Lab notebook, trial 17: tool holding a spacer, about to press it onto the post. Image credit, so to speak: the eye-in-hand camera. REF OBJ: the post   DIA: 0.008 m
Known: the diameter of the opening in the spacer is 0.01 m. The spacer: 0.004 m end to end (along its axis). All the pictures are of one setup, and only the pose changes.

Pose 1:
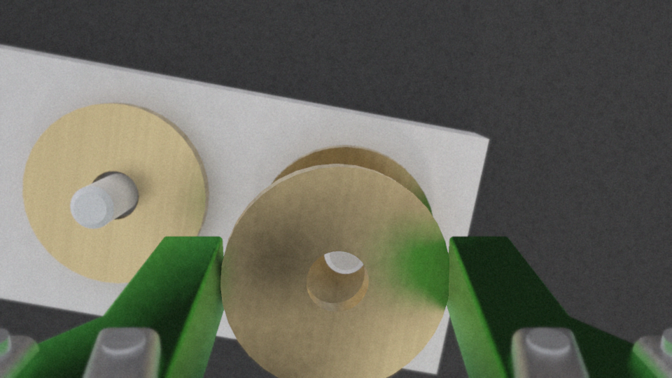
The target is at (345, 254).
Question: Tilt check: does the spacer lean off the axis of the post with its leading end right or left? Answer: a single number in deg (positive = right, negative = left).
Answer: -6
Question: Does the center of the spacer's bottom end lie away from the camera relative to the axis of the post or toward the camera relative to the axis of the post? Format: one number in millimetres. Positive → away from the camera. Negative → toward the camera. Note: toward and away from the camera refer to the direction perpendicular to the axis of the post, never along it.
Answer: 0
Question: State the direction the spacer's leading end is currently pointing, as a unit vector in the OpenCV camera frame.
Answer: [-0.11, -0.15, 0.98]
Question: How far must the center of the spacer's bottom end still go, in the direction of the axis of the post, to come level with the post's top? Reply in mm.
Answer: 13 mm

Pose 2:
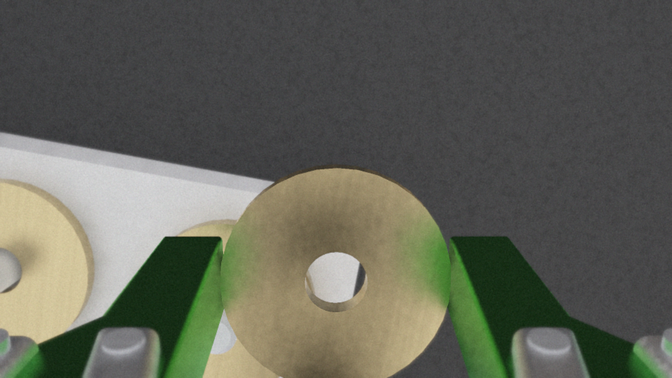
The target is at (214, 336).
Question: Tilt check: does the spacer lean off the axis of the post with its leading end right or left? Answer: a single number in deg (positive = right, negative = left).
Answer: -1
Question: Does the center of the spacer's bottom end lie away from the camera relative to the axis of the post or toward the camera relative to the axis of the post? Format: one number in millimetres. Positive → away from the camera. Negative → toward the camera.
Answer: -21
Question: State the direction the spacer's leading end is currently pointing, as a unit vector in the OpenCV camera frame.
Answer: [-0.03, -0.19, 0.98]
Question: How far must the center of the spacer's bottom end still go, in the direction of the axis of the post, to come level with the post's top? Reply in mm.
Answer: 12 mm

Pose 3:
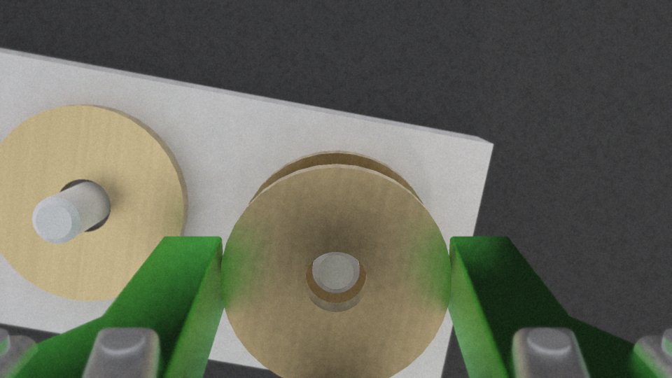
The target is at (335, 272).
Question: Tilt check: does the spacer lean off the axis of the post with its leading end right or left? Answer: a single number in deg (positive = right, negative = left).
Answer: 0
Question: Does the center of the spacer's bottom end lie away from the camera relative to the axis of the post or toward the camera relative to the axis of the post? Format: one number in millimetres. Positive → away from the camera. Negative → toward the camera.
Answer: 0
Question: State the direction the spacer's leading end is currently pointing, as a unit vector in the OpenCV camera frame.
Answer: [0.00, -0.17, 0.99]
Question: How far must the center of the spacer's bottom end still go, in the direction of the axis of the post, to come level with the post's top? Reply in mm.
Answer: 1 mm

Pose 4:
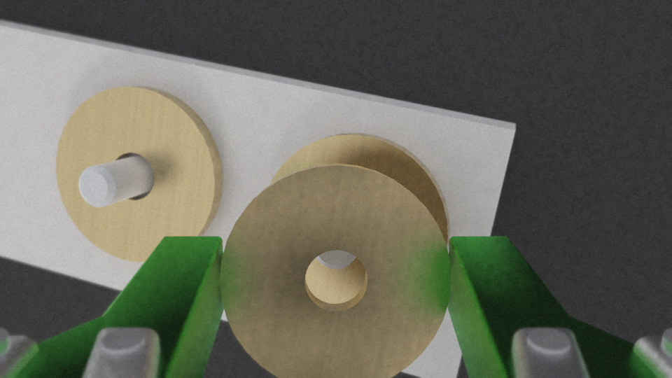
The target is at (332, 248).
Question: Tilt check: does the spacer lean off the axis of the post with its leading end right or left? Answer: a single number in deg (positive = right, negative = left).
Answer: -17
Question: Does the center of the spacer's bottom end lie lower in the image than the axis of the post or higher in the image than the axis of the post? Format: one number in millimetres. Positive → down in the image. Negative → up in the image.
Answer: 3
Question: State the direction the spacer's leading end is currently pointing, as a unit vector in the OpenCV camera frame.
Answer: [-0.03, -0.12, 0.99]
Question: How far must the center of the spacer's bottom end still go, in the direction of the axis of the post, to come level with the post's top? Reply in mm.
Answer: 5 mm

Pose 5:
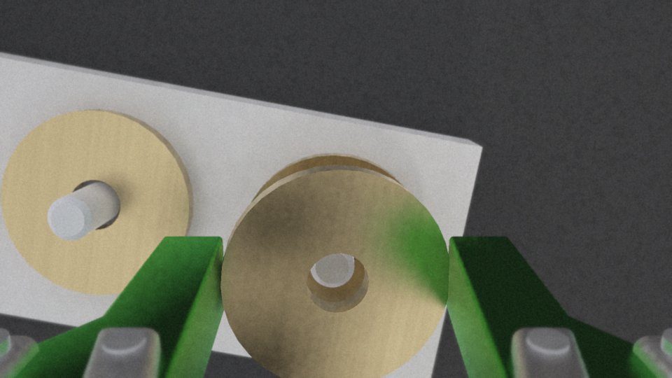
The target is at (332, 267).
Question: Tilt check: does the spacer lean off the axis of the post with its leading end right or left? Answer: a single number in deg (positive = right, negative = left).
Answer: -7
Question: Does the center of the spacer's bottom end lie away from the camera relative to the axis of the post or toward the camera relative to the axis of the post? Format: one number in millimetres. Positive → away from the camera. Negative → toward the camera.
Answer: -1
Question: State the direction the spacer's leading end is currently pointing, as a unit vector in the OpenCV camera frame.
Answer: [-0.11, -0.22, 0.97]
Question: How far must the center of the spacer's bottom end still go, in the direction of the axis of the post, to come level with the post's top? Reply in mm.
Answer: 8 mm

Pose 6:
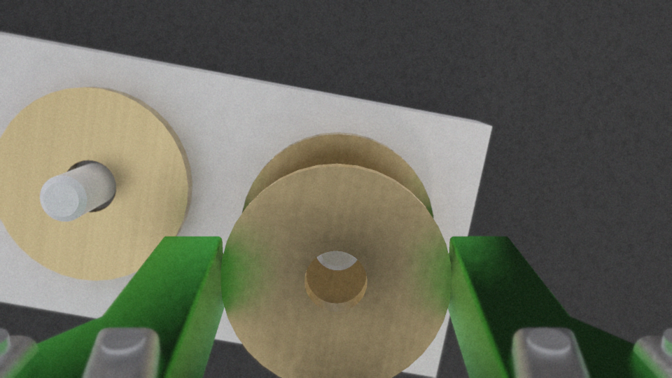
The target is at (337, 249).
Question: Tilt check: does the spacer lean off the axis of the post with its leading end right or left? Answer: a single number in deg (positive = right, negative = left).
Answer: 1
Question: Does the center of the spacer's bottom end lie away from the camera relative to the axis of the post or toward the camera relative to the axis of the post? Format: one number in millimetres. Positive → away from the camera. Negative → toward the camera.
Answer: 3
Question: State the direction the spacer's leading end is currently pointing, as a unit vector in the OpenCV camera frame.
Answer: [0.02, -0.14, 0.99]
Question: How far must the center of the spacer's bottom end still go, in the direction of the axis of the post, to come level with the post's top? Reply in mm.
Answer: 4 mm

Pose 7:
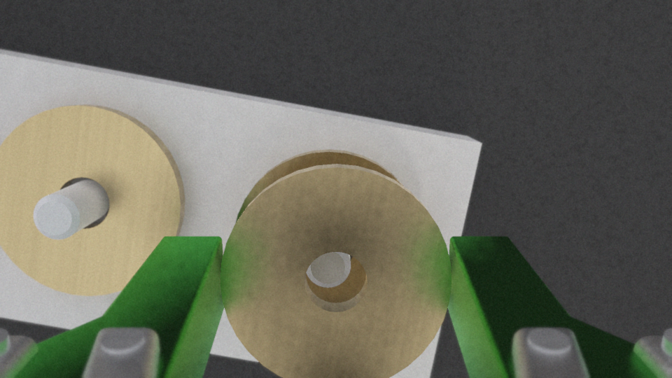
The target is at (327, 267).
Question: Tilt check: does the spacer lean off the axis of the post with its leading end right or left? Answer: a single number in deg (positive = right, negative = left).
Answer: 0
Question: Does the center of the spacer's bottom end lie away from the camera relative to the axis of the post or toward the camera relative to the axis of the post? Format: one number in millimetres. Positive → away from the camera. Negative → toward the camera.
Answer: 0
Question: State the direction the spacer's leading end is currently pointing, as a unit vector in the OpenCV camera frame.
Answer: [0.00, -0.17, 0.99]
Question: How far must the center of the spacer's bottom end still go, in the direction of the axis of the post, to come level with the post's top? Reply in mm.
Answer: 5 mm

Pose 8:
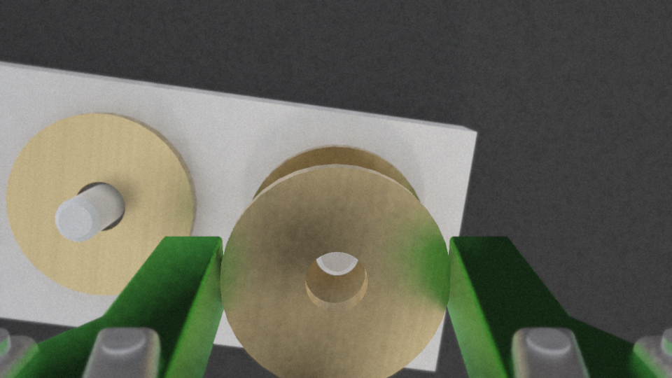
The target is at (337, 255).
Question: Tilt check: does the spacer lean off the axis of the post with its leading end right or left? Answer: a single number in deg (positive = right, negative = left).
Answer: -2
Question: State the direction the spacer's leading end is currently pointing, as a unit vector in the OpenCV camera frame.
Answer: [-0.06, -0.17, 0.98]
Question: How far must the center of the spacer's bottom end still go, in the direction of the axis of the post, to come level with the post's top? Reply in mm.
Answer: 11 mm
